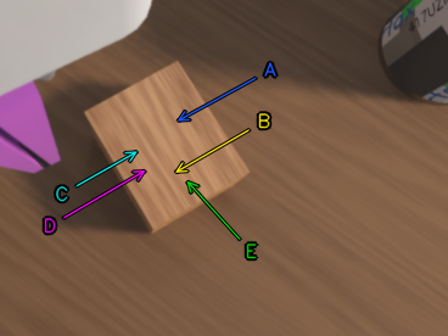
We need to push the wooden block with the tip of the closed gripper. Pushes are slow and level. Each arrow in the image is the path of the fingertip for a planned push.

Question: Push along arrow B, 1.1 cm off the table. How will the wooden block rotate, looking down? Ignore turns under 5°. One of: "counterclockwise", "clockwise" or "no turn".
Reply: clockwise

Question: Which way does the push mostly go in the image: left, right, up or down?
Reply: left
